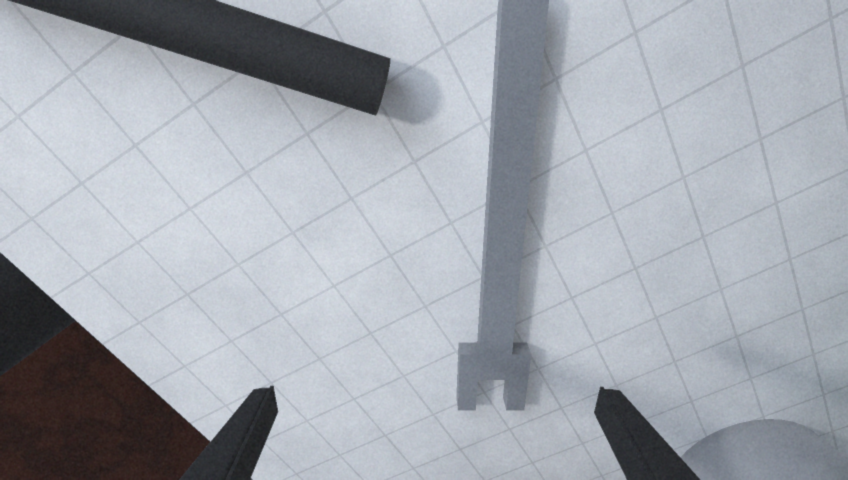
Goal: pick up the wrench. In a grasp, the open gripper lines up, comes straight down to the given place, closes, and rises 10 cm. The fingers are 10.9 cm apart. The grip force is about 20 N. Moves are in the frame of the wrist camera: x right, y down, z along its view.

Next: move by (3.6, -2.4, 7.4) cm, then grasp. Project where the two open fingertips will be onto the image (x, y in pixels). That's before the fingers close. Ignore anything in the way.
(397, 296) and (605, 297)

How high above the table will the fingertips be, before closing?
0.8 cm

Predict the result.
It's held firmly, and lifts cleanly.
